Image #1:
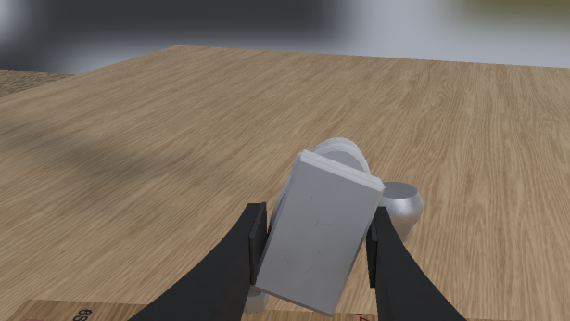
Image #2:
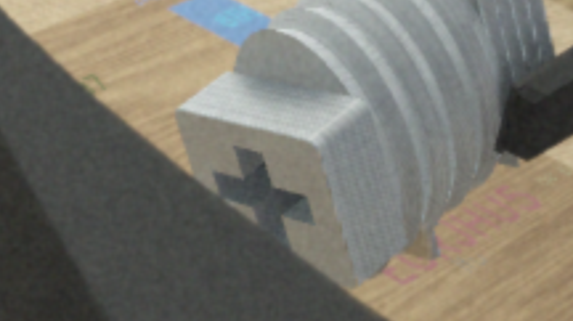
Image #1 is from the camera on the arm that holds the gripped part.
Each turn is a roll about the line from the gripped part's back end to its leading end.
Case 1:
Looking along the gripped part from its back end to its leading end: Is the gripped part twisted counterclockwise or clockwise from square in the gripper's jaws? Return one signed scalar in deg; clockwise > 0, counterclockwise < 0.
20
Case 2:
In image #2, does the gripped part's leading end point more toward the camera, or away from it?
toward
